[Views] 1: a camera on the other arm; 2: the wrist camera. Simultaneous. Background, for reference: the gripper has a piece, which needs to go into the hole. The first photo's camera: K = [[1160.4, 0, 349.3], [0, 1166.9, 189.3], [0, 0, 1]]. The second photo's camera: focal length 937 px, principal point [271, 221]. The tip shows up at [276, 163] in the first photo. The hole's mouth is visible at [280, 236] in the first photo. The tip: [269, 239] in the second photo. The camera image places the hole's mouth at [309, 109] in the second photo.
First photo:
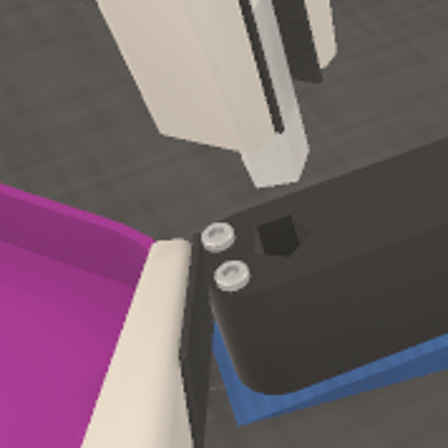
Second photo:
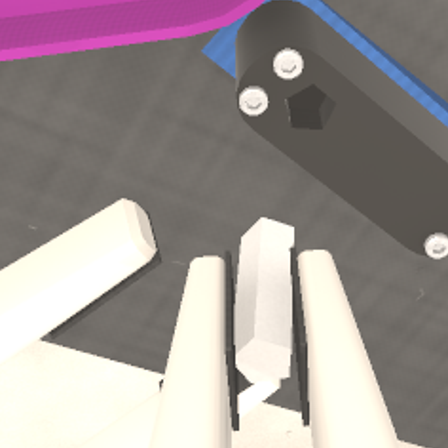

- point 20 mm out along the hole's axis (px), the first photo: [255, 153]
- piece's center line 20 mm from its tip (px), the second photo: [265, 309]
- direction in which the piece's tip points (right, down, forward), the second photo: [0.03, -0.59, 0.80]
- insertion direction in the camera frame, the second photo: [-0.04, -0.54, 0.84]
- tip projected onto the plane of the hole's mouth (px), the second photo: [264, 163]
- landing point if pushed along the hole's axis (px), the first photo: [313, 293]
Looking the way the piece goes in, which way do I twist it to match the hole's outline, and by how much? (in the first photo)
Clockwise, 21°
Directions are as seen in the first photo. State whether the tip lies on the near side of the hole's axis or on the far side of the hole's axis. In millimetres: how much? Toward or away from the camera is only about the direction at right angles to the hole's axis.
near side, 16.0 mm
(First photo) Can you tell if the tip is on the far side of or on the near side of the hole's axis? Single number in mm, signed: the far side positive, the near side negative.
-16.0
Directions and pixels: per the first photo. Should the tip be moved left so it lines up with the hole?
yes
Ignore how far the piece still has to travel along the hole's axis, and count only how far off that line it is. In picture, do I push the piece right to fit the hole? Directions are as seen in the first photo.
No
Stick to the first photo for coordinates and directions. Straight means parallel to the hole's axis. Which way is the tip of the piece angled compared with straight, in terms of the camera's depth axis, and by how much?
Away from the camera, 6°
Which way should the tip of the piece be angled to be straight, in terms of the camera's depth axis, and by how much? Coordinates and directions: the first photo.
Toward the camera, 6°
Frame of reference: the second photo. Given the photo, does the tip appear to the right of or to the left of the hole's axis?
left
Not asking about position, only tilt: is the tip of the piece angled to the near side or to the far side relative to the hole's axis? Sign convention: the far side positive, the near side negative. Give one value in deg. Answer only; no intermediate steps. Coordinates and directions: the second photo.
-3
